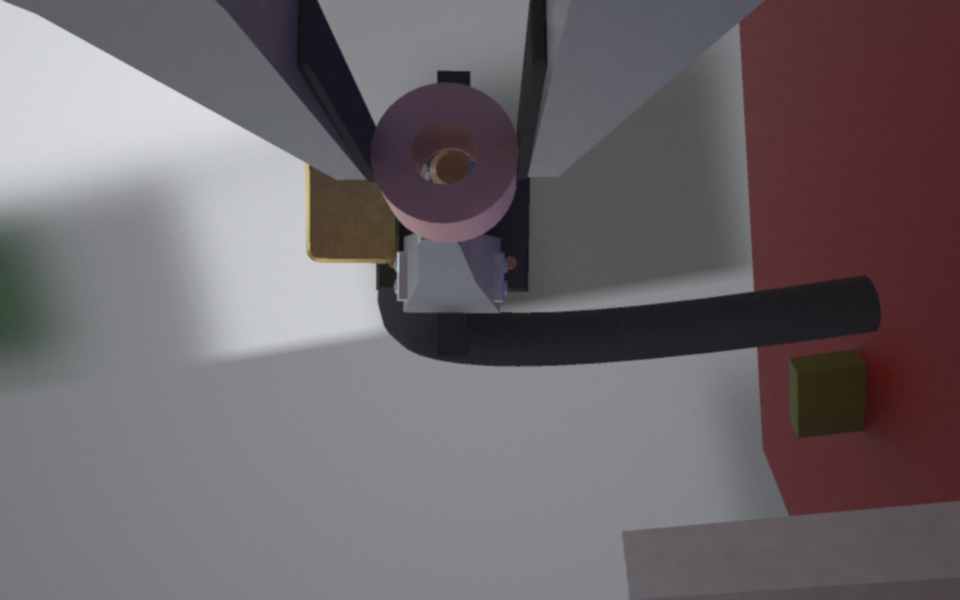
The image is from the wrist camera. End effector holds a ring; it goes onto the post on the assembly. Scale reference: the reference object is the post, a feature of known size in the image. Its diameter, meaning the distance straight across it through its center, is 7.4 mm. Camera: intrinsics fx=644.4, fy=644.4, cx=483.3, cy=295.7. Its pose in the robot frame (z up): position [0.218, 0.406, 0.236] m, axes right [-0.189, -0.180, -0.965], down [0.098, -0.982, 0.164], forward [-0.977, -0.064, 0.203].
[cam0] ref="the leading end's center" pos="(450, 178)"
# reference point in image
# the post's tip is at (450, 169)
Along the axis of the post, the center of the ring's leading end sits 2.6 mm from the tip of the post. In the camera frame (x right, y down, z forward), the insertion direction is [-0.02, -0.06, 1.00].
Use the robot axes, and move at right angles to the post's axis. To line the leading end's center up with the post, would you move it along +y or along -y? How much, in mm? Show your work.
Move right ≈ 0.1 mm, along [-0.21, -0.18, -0.96]
Move toward the bottom of the picture ≈ -1.9 mm, along [0.04, -0.98, 0.18]
y: 0.1 × -0.18 + -1.9 × -0.98 = 1.8 mm
Answer: +y, 1.8 mm

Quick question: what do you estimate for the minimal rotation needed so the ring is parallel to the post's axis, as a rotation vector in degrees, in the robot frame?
[-3, 0, -13]

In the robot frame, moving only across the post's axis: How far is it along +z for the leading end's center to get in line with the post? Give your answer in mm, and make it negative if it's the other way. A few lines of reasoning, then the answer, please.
Move right ≈ 0.1 mm, along [-0.21, -0.18, -0.96]
Move toward the bottom of the picture ≈ -1.9 mm, along [0.04, -0.98, 0.18]
z: 0.1 × -0.96 + -1.9 × 0.18 = -0.4 mm
Answer: -0.4

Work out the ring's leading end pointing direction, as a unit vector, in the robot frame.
[-0.95, -0.23, 0.20]

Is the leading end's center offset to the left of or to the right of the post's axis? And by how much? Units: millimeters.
left, 0.1 mm

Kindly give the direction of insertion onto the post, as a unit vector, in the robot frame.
[-0.98, 0.00, 0.21]

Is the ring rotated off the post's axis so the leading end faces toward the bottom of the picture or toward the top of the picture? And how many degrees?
down, 13 degrees

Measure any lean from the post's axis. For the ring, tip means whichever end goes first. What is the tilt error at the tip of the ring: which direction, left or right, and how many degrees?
Right, 3°

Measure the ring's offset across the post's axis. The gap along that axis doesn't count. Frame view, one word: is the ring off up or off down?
down

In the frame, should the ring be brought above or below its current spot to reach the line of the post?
Above
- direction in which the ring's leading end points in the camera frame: [0.03, 0.16, 0.99]
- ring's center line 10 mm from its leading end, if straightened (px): (448, 170)
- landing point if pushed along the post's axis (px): (450, 180)
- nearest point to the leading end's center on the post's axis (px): (450, 167)
